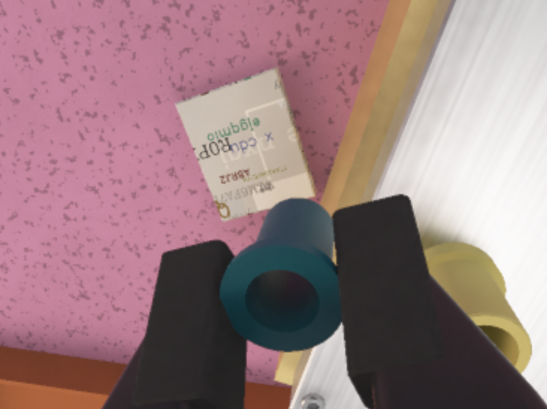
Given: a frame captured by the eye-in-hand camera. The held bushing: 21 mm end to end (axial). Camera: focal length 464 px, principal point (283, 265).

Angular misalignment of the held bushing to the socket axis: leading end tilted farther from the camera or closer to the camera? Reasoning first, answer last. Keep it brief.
Leading end at (298, 231)
20 mm back along its center line: (282, 298)
If it were straight, that would be at (285, 291)
The difference has a component of 6.5 px farther from the camera
At about 6.98 px/mm, that's 6.5 / 6.98 = 0.9 mm
Its tail end leans asin(0.9 / 20) = 3° that way, so its leading end points closer to the camera
Answer: closer
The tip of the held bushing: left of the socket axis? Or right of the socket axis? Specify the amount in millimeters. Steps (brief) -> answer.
Leading end at (298, 231), socket at (479, 356)
Gap along the axis ≈ 0.5 mm
Pushed straight in, it lands at (298, 230)
Its miss has a component of 152.5 px left
Scale that way ≈ 5.89 px/mm
Offset = 152.5 / 5.89 = 25.9 mm
Answer: 25.9 mm left
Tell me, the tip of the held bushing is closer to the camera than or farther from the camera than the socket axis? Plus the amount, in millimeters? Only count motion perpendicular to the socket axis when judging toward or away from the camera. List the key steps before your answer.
Leading end at (298, 231), socket at (479, 356)
Gap along the axis ≈ 0.5 mm
Pushed straight in, it lands at (298, 230)
Its miss has a component of 154.8 px closer to the camera
Scale that way ≈ 4.98 px/mm
Offset = 154.8 / 4.98 = 31.1 mm
Answer: 31.1 mm closer
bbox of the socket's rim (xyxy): [441, 325, 518, 385]
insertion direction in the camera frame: [0.11, -0.44, 0.89]
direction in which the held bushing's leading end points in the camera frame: [0.13, -0.49, 0.86]
